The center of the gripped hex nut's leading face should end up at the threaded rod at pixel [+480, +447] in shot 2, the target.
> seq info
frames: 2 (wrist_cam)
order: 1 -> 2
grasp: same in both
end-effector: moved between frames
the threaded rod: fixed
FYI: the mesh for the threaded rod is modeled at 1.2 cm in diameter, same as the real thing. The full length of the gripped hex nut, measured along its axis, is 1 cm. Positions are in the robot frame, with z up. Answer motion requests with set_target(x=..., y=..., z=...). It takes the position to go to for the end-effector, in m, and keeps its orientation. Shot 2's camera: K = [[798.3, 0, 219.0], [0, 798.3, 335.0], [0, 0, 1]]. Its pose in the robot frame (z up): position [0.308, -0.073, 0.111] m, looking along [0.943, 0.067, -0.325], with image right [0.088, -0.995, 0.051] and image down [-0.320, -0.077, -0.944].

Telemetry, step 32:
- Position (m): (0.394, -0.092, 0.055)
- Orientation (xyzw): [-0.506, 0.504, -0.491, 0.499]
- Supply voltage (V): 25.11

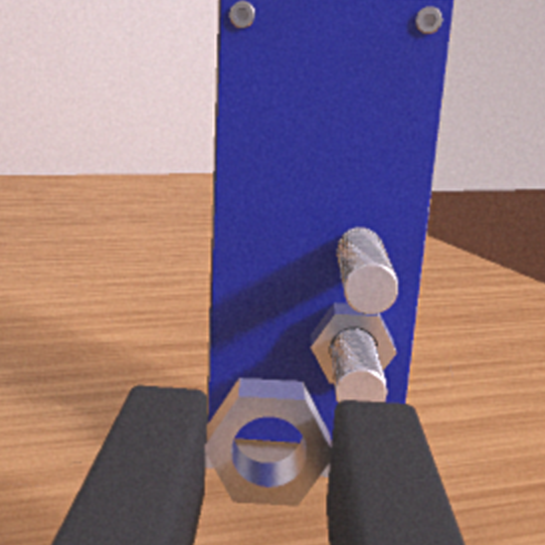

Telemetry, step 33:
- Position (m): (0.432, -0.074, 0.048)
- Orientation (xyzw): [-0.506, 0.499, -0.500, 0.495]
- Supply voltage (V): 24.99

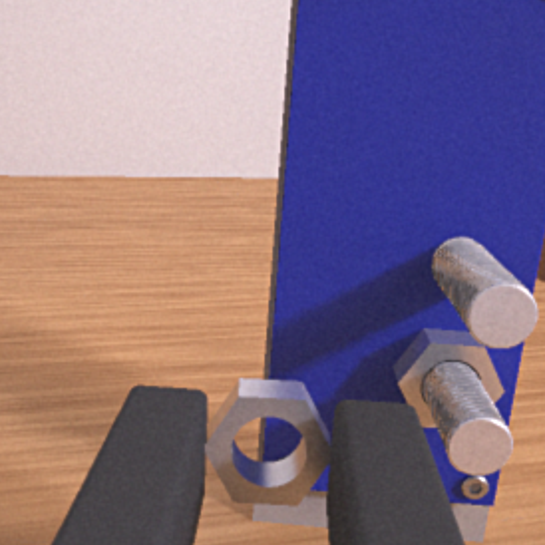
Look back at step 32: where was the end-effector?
(0.394, -0.092, 0.055)
